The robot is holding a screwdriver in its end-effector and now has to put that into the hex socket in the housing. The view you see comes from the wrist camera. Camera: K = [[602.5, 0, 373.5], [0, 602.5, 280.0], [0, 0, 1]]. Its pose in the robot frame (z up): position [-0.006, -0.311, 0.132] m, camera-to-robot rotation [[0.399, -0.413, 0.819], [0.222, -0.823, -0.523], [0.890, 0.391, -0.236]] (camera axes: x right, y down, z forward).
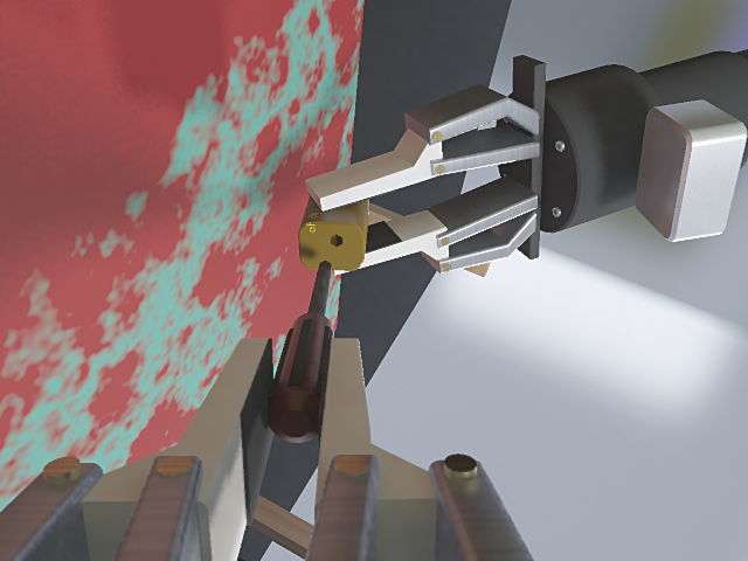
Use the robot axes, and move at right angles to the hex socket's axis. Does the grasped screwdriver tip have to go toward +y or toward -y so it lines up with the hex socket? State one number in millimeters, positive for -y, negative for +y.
-6.2
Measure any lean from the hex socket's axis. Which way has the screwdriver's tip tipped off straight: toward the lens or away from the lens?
Away from the lens, by 16°.
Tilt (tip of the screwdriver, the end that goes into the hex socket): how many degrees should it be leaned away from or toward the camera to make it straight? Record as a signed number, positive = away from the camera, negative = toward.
-16°
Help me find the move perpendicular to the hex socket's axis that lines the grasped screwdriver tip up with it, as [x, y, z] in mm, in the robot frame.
[0.8, 6.2, 2.0]
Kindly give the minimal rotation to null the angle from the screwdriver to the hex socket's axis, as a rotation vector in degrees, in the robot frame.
[6, 0, 15]
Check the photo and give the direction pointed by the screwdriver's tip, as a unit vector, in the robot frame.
[0.89, -0.28, -0.36]
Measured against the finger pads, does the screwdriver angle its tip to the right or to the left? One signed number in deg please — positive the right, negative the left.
0
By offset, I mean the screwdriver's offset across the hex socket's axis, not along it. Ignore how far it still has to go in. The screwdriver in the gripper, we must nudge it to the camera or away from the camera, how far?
To the camera, 6.2 mm.
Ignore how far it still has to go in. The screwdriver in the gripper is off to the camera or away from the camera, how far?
Away from the camera, 6.2 mm.
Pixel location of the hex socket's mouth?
[336, 240]
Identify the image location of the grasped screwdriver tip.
[325, 266]
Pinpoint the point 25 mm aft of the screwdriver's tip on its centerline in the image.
[322, 283]
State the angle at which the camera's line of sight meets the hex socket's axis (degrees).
29
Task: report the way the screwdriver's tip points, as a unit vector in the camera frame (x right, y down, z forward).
[-0.03, -0.28, 0.96]
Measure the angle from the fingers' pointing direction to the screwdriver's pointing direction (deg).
0
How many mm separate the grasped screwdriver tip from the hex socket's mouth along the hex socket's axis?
11.6 mm
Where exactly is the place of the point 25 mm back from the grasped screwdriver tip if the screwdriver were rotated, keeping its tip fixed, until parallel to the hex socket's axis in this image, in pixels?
[318, 300]
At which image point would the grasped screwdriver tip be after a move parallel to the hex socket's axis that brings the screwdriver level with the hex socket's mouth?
[328, 252]
